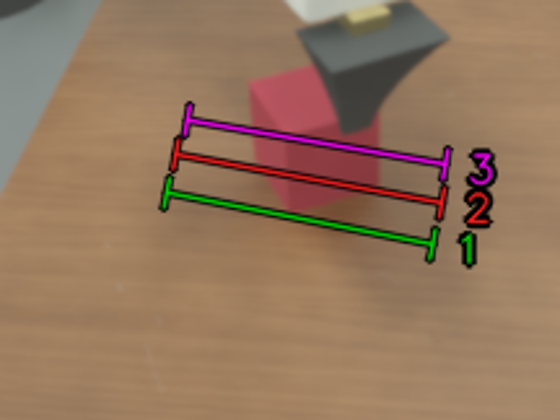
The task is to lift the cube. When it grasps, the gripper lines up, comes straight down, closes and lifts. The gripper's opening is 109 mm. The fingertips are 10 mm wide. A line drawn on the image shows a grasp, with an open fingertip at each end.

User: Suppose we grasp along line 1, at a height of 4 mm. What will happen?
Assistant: It slips out as the fingers close.
